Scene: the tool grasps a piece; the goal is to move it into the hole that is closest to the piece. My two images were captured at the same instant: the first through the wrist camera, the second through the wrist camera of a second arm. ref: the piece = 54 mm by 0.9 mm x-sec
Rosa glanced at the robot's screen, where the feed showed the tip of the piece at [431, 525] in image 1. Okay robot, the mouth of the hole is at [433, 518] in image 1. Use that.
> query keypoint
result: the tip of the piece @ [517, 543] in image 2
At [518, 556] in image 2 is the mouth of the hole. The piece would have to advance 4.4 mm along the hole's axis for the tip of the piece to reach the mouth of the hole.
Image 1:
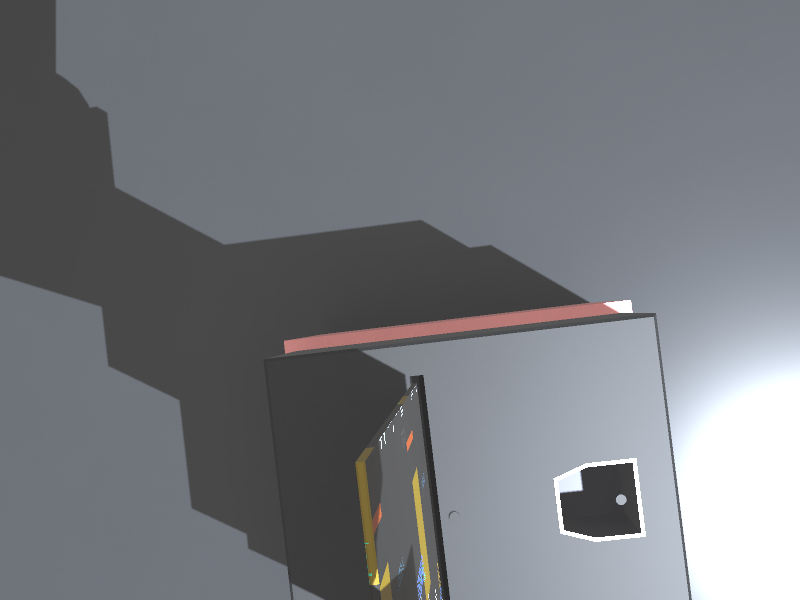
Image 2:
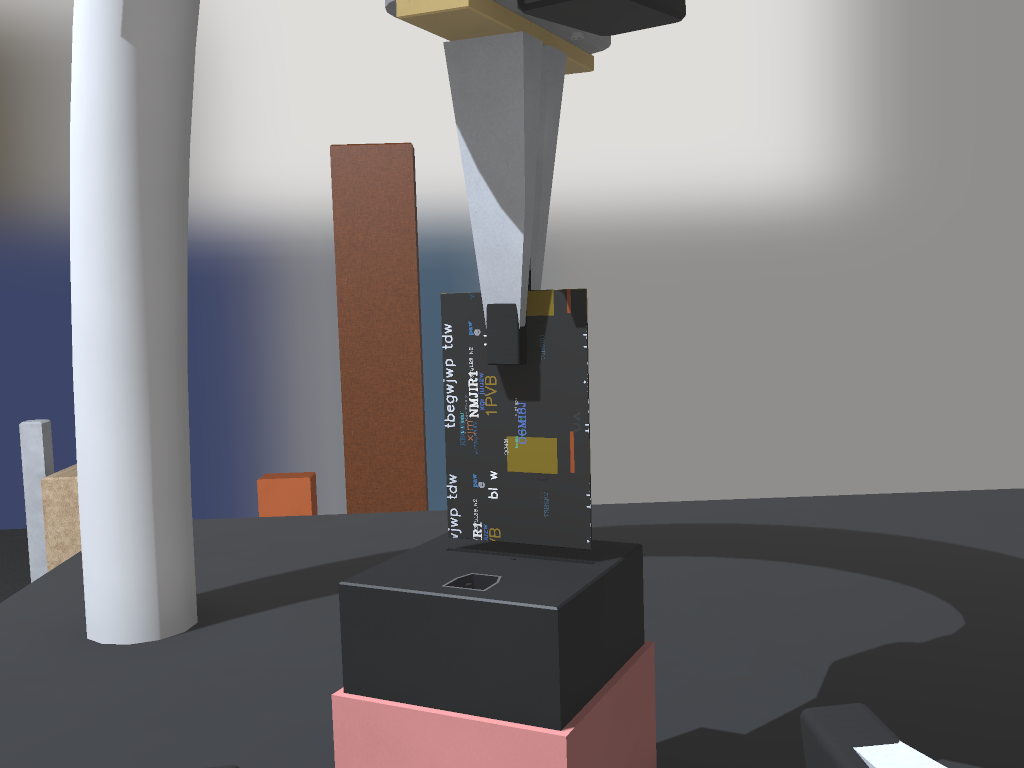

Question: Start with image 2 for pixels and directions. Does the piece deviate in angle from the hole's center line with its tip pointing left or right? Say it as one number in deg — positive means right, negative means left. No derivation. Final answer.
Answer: -0.3

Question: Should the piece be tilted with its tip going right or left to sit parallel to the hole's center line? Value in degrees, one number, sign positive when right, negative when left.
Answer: 0.3

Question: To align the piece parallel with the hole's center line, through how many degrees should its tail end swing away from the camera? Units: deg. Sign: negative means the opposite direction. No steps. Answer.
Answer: -0.6

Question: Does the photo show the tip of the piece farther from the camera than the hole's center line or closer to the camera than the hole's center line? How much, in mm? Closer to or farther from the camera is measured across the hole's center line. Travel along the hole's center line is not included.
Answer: Farther, 0.4 mm
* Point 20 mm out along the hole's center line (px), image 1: [430, 546]
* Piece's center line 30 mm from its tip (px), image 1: [424, 573]
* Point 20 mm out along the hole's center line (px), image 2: [516, 498]
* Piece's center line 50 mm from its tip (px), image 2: [514, 397]
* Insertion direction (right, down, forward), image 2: [0.03, 1.00, 0.09]
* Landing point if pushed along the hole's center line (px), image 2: [518, 555]
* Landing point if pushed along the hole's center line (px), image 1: [432, 520]
